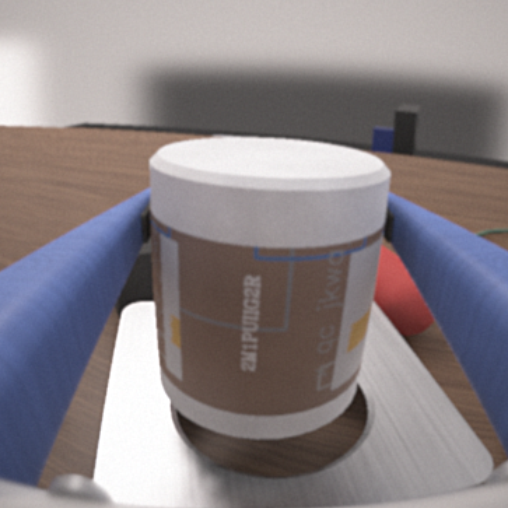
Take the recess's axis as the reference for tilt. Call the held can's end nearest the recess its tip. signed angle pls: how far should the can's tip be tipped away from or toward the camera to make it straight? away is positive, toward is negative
+2°
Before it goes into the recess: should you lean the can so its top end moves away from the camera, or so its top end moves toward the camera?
toward
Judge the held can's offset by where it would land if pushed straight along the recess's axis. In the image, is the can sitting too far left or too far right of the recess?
Left
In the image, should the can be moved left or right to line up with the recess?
Right
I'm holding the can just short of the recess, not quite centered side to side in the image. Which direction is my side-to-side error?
Leftward.
